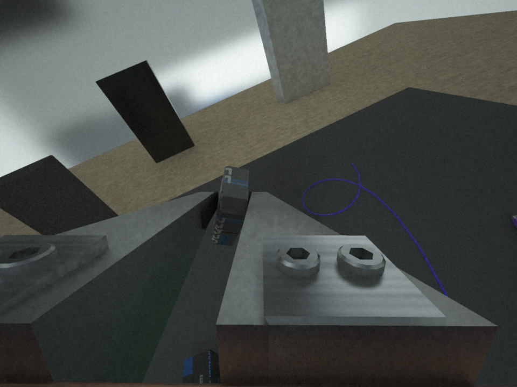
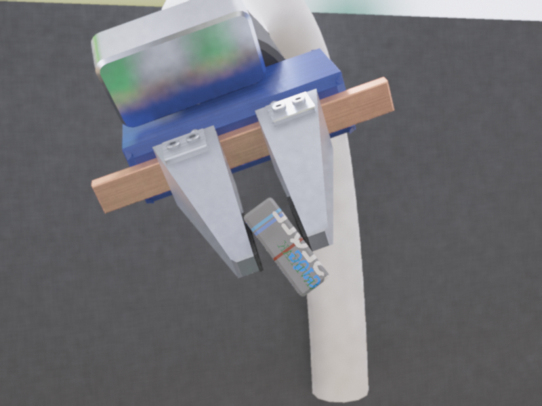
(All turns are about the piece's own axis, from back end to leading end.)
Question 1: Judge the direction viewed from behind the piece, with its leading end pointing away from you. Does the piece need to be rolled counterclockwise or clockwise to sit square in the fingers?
counterclockwise

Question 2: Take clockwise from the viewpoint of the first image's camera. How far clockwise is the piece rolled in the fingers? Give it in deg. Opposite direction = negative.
17

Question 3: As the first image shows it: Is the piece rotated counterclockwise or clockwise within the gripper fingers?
clockwise
